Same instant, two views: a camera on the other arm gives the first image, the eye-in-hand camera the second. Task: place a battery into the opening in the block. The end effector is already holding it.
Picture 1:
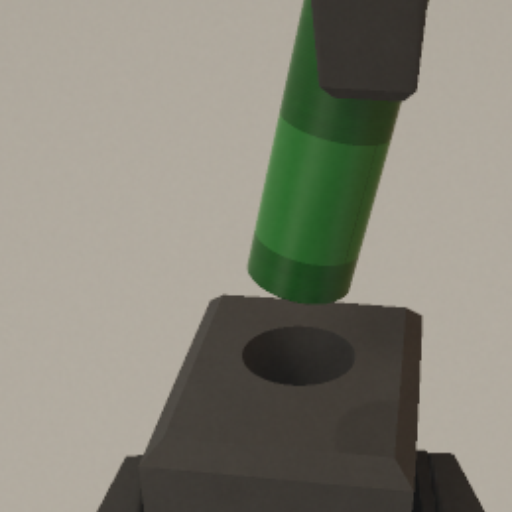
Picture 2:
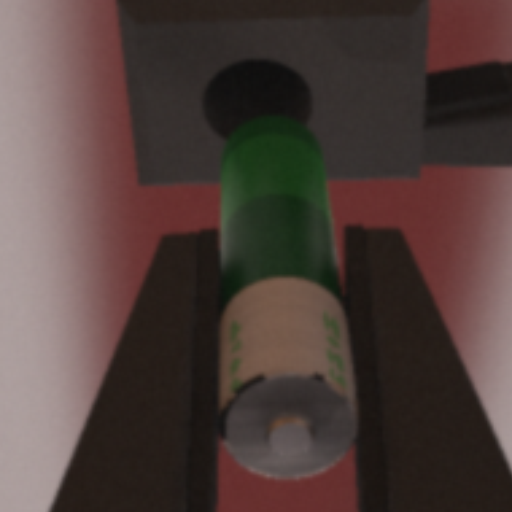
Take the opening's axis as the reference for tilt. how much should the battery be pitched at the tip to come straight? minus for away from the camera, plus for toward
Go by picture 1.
+2.9°
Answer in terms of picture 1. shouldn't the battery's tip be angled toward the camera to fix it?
yes
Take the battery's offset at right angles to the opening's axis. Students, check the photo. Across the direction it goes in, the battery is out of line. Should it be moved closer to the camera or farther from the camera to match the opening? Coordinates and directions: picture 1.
Farther
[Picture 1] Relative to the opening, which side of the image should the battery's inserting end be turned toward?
Right
